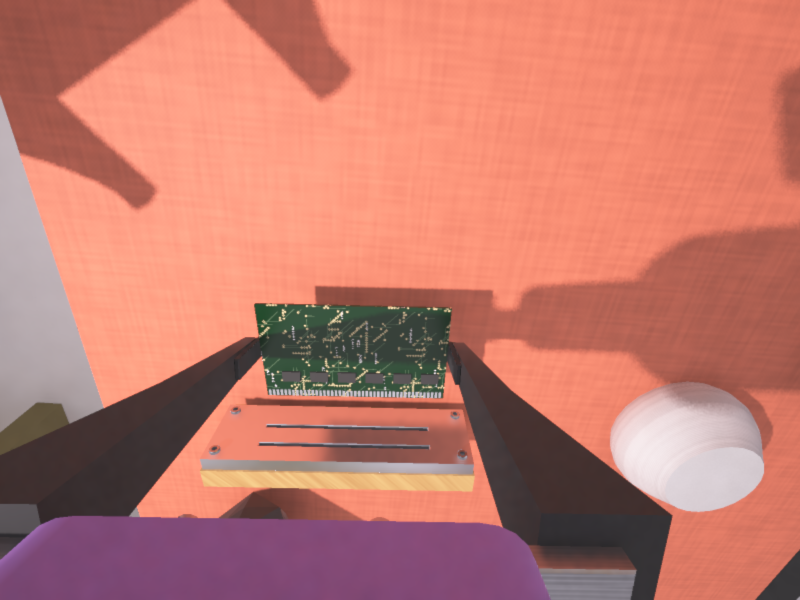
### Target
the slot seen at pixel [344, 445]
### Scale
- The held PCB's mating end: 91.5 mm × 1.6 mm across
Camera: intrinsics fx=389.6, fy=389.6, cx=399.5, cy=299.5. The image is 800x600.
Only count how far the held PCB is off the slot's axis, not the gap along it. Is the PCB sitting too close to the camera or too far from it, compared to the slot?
Too far
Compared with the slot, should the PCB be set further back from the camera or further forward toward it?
Further forward
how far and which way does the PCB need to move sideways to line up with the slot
7.0 mm left
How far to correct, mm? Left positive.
7.0 mm
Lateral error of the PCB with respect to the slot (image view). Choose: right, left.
Right
